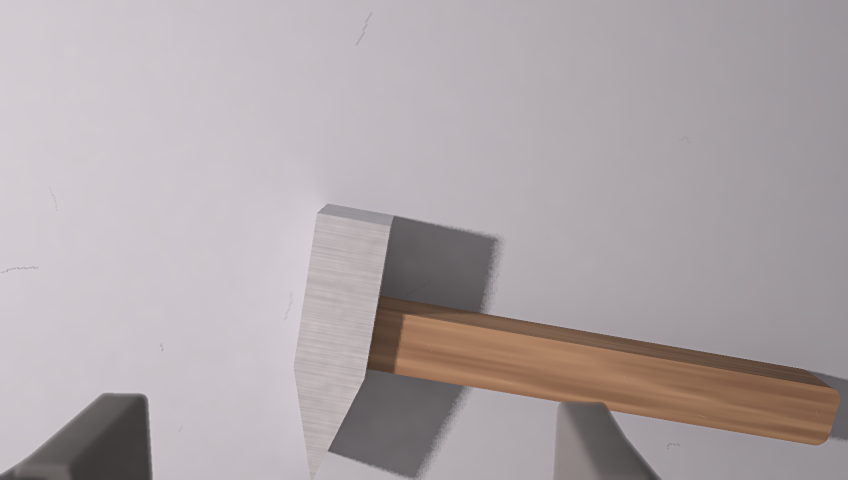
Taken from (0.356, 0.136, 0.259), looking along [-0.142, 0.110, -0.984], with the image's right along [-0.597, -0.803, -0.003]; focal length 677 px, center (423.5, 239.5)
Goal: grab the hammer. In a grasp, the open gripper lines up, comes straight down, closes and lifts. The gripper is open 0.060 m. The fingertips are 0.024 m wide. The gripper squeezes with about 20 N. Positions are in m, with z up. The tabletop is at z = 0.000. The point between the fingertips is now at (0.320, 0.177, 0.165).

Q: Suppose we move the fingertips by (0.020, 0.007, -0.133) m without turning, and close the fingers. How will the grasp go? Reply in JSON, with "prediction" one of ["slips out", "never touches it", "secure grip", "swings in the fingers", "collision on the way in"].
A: {"prediction": "never touches it"}

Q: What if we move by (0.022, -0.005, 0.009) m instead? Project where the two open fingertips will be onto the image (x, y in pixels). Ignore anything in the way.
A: (48, 362) and (502, 371)

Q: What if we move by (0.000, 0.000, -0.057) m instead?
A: (250, 348) and (507, 353)

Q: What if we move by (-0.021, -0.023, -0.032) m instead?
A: (377, 408) and (681, 413)

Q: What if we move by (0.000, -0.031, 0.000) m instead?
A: (315, 359) and (728, 366)

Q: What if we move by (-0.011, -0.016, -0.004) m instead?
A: (284, 460) and (671, 467)
